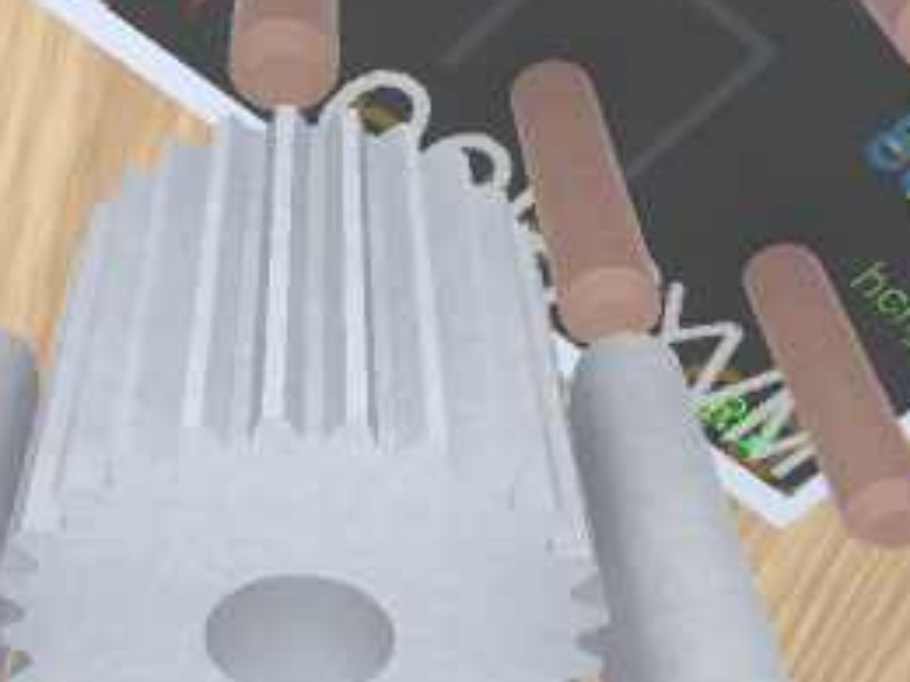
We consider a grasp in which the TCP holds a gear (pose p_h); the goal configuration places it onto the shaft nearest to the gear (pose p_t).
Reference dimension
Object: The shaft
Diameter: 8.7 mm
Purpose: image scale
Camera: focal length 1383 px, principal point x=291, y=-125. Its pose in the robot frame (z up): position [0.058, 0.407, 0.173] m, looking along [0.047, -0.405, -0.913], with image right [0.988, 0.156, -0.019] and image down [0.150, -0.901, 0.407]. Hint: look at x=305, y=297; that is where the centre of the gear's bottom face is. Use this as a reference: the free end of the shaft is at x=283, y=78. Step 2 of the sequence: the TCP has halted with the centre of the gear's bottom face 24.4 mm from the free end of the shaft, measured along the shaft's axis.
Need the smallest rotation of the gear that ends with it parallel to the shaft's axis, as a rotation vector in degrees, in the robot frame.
[-2, 0, 0]
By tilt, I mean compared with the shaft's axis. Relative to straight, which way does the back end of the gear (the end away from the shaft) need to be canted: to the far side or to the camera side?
Camera side
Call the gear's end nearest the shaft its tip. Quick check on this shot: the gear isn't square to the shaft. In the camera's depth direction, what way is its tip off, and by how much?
Toward the camera, 2°
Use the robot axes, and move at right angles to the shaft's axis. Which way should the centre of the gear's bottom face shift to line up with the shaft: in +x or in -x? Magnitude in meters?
-x, 0.0020 m
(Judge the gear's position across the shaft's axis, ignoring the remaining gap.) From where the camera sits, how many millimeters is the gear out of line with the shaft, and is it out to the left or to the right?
2.0 mm, to the right
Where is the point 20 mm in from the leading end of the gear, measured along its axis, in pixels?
x=300, y=592
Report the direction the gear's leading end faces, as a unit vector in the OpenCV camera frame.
[0.02, -0.44, 0.90]
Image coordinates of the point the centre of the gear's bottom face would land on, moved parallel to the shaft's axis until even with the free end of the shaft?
x=308, y=81
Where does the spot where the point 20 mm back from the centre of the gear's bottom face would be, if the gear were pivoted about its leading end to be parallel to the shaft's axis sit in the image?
x=301, y=582
